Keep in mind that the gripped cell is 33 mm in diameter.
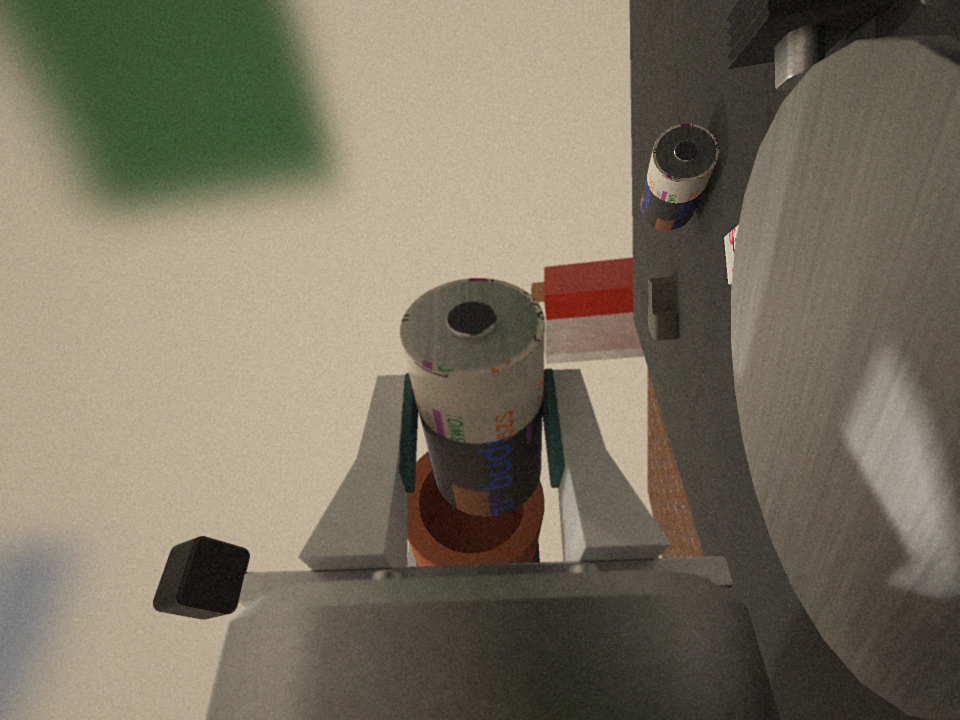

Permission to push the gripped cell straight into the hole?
Not yet. Tilt the gripped cell's rear end 2.8° right and 6.6° toward the camera, pivoting on its tip. Move the gripped cell 5 mm left and 3 mm toward the camera. Then guide it straight in.
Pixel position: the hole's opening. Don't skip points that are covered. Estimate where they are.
(472, 499)
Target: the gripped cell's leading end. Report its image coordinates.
(487, 467)
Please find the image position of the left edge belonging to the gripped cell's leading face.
(434, 471)
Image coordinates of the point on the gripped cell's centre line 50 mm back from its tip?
(475, 355)
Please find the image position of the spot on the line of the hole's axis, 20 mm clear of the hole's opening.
(470, 472)
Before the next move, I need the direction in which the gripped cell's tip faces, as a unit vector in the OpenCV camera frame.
[0.07, 0.69, 0.72]
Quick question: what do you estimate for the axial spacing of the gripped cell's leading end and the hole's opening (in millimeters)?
16 mm
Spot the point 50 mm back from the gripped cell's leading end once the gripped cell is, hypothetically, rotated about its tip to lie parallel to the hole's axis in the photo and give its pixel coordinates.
(486, 373)
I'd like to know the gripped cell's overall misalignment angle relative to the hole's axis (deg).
7.2°
